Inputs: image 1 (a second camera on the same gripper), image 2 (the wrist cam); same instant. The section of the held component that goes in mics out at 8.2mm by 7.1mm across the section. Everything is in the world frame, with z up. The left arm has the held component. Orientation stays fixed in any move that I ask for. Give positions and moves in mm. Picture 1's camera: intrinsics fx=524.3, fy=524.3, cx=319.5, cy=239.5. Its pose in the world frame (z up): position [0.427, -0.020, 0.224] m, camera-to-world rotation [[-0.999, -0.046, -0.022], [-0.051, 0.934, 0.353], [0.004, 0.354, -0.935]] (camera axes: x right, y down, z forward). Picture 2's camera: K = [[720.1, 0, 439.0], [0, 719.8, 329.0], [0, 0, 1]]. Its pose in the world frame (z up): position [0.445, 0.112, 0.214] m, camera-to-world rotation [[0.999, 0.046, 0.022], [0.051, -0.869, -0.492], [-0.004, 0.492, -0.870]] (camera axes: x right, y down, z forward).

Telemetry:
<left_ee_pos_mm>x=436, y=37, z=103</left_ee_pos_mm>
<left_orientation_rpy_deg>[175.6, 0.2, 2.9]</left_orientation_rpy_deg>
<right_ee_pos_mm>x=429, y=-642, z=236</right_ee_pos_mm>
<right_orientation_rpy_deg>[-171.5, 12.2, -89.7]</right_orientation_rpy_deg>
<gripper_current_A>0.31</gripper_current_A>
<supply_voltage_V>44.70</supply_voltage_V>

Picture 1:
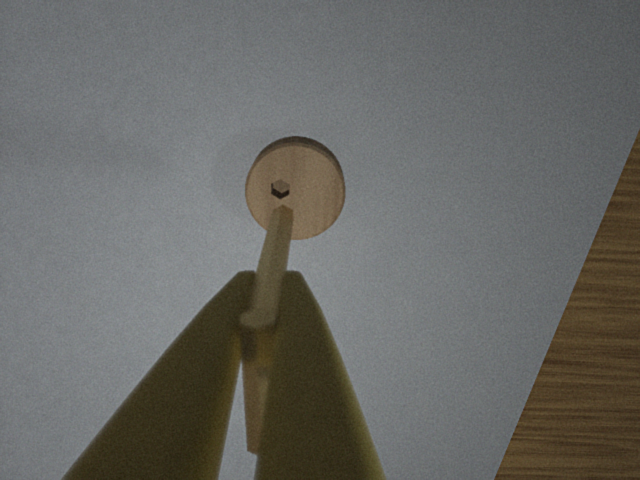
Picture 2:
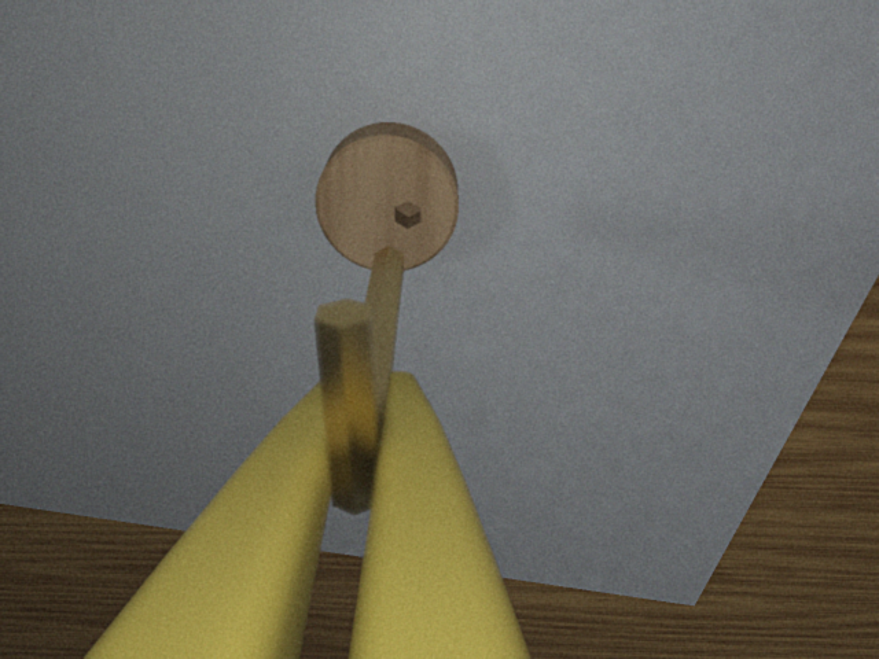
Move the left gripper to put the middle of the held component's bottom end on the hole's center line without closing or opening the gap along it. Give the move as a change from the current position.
x=3, y=0, z=0
